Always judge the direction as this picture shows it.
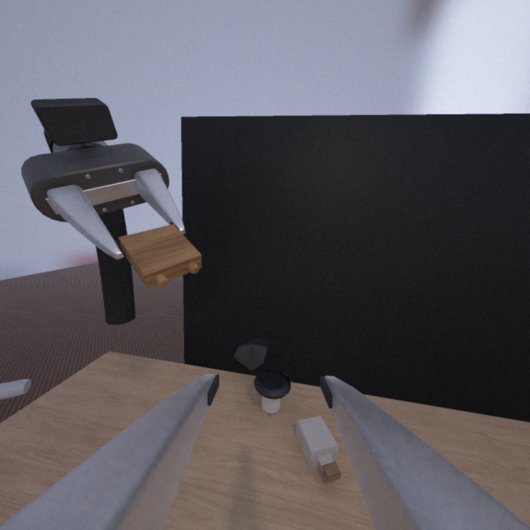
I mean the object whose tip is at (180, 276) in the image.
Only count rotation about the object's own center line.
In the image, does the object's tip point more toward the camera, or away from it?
toward
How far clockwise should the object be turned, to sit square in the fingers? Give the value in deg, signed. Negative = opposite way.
-7
